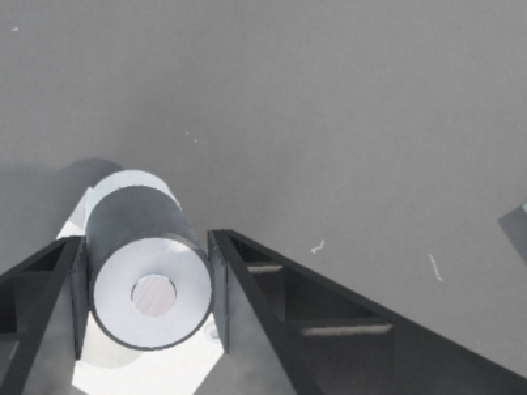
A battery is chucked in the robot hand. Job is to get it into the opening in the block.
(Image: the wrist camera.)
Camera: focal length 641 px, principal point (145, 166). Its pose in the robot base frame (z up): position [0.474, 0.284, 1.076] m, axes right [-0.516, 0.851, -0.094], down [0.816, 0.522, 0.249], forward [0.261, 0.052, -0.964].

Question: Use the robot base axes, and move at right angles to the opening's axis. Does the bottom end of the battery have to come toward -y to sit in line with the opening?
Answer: No
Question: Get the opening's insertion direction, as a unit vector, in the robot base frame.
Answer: [0.00, 0.00, -1.00]
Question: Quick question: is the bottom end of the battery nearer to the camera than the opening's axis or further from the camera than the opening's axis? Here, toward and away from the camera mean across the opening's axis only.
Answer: Nearer
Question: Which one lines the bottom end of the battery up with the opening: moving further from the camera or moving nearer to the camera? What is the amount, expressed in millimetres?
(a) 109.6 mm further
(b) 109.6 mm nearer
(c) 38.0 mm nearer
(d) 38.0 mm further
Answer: d
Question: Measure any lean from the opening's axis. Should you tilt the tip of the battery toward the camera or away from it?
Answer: toward
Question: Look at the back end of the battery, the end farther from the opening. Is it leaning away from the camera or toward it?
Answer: Toward it
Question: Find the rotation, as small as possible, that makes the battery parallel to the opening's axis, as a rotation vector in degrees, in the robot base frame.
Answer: [9, 7, 0]
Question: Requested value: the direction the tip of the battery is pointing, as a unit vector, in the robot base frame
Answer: [0.12, -0.16, -0.98]
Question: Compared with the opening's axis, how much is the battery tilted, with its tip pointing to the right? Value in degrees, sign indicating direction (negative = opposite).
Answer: -11
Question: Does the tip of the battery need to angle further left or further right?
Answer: Further right
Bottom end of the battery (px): (131, 216)
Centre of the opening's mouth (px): (105, 331)
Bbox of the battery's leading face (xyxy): [83, 170, 177, 260]
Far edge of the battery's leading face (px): (117, 259)
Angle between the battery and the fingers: 7 degrees
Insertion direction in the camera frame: [0.09, -0.25, 0.96]
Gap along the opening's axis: 3.7 mm
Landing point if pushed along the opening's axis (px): (132, 211)
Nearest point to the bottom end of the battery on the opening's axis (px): (103, 337)
